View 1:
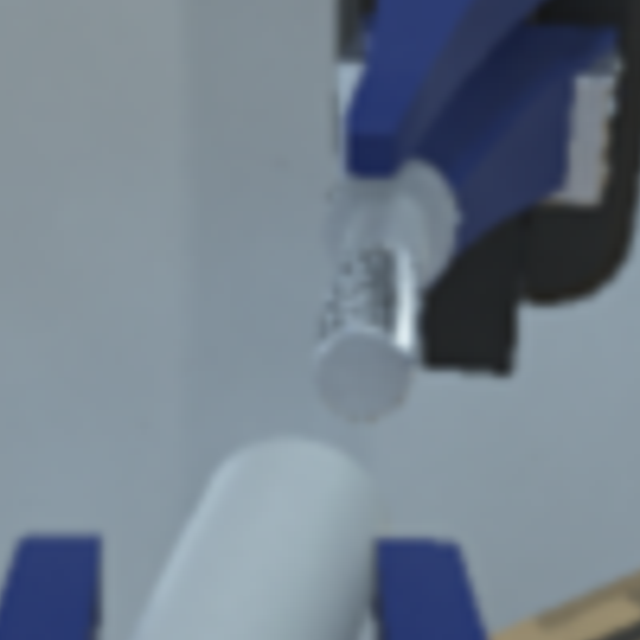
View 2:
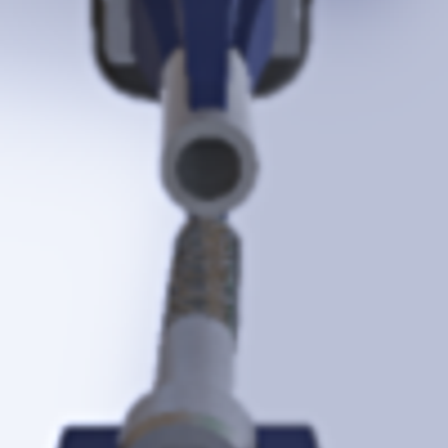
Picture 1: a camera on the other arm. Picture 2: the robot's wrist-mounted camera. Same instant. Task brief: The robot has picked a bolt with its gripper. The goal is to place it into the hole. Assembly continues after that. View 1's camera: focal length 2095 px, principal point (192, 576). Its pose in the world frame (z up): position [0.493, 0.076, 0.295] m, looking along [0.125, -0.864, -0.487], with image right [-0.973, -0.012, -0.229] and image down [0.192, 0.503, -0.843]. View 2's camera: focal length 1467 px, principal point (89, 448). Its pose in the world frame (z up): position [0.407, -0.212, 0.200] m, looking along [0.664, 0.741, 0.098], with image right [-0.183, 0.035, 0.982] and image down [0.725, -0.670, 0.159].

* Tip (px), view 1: (361, 374)
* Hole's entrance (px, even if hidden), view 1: (296, 525)
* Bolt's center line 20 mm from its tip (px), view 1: (377, 294)
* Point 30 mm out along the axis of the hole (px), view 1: (367, 352)
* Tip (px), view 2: (207, 245)
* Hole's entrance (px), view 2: (208, 168)
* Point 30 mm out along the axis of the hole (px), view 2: (212, 257)
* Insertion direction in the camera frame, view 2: [0.06, -0.49, 0.87]
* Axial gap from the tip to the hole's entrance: 27 mm
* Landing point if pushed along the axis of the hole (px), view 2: (205, 168)
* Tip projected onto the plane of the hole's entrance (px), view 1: (297, 530)
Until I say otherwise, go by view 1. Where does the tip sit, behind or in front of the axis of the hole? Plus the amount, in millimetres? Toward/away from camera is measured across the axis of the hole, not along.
0 mm
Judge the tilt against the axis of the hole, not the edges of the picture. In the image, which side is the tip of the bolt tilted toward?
Right
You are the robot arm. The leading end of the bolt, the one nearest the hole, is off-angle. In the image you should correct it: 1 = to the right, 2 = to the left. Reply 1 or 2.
2
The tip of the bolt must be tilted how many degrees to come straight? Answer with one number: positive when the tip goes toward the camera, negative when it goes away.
-4.9°
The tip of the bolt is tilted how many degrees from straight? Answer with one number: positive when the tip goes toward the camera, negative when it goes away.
+4.9°
